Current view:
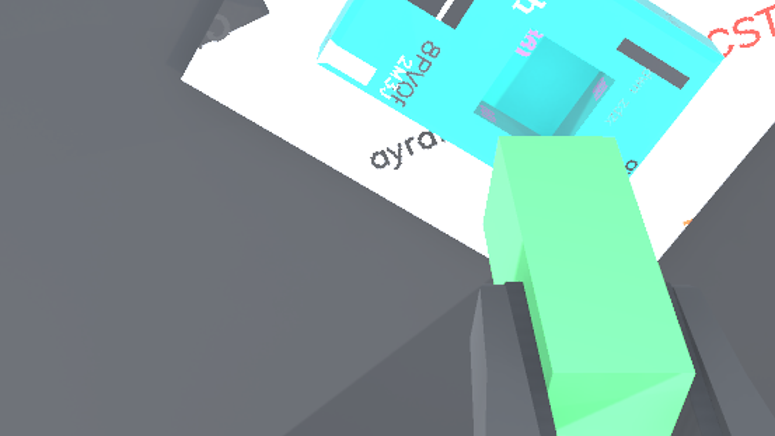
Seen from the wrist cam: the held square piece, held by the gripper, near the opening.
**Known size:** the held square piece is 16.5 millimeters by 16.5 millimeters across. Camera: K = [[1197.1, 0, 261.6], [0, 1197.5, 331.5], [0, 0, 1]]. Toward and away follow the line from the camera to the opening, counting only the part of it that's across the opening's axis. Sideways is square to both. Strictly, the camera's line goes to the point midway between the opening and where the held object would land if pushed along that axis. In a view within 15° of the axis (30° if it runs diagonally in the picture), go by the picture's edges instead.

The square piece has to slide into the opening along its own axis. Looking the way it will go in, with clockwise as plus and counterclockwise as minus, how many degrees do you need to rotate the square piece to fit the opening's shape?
+28°
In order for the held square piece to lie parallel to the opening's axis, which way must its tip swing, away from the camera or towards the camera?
away
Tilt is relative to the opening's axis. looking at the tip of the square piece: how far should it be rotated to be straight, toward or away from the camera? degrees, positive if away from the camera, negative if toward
+18°
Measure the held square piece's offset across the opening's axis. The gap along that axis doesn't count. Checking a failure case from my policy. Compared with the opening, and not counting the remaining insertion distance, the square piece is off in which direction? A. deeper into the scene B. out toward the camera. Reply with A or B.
A
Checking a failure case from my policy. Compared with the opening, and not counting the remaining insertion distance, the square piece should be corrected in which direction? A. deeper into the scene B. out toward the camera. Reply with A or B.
B
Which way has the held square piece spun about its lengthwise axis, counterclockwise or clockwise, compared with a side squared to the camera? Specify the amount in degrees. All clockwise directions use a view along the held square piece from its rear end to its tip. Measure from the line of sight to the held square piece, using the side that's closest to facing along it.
21° clockwise
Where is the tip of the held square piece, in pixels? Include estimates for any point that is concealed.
(546, 181)
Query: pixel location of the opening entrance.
(543, 96)
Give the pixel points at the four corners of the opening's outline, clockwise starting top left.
(531, 27), (616, 80), (554, 161), (472, 112)
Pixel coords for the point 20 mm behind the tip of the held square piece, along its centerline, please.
(571, 275)
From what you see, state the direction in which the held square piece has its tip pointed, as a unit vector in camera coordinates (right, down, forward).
[0.00, -0.72, 0.69]
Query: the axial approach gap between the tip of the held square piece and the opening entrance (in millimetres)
30.5
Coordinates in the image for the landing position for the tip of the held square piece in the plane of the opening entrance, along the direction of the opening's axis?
(529, 114)
